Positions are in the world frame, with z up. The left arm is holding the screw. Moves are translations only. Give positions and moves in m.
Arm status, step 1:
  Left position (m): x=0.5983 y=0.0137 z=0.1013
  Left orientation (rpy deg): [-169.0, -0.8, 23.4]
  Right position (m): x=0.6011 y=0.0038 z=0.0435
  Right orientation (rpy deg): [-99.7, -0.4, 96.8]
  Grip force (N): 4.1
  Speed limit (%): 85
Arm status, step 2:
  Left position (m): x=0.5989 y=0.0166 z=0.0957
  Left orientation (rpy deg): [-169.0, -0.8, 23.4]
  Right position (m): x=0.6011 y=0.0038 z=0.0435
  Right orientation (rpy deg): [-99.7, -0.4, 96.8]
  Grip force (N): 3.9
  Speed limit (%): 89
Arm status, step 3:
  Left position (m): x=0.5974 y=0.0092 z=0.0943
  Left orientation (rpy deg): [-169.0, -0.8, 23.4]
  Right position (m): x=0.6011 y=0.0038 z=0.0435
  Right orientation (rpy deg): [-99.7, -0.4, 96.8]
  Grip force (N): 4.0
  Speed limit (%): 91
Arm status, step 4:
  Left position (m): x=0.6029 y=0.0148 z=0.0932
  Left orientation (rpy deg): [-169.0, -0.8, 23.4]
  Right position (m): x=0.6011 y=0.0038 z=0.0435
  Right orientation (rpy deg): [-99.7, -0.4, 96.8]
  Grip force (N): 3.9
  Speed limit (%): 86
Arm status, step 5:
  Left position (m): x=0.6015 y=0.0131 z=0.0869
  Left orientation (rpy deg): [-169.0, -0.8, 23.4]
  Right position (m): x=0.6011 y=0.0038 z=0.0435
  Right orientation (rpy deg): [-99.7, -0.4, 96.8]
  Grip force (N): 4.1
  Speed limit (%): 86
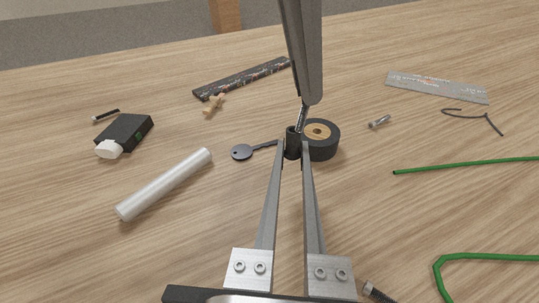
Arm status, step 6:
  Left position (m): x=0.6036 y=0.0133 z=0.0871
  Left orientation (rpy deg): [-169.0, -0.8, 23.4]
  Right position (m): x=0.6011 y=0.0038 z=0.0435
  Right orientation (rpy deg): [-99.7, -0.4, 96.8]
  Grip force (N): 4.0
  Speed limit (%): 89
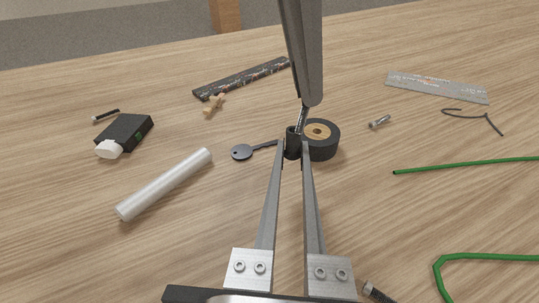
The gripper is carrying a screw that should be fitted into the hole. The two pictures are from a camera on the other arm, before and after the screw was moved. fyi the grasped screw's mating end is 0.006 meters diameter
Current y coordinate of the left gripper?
0.0133 m
